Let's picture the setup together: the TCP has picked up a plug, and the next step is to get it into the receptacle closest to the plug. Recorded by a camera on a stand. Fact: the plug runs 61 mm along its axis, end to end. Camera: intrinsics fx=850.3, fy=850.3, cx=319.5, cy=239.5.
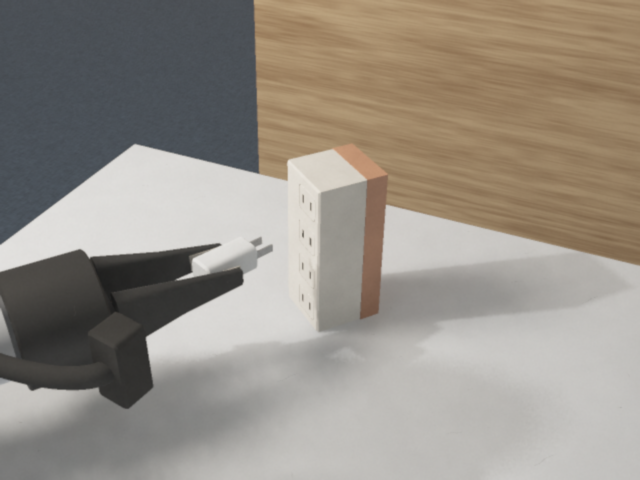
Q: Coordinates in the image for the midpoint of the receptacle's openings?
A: (306, 237)

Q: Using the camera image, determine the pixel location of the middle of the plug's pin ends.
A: (267, 243)

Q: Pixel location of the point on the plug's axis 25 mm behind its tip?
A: (240, 256)

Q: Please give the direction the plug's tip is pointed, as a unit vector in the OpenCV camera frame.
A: [0.75, -0.37, 0.55]

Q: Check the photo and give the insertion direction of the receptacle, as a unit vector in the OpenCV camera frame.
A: [0.89, -0.25, 0.39]

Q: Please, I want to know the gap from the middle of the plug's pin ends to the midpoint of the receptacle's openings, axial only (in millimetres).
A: 33.2

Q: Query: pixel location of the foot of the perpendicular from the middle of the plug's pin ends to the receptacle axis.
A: (267, 248)

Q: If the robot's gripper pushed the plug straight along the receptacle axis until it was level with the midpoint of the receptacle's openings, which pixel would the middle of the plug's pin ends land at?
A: (306, 232)

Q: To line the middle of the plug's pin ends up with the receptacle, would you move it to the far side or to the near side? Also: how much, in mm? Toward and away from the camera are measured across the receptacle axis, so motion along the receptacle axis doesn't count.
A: 2.4 mm to the far side

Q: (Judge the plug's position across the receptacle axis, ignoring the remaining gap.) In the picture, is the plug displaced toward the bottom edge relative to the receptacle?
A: No

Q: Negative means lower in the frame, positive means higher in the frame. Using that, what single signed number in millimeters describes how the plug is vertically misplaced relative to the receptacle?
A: +3.8 mm

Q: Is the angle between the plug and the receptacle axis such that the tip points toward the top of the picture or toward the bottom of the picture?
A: up

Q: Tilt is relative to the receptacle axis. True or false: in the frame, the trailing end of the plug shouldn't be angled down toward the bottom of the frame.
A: True

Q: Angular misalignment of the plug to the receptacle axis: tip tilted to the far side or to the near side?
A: far side

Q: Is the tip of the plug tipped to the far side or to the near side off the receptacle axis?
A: far side
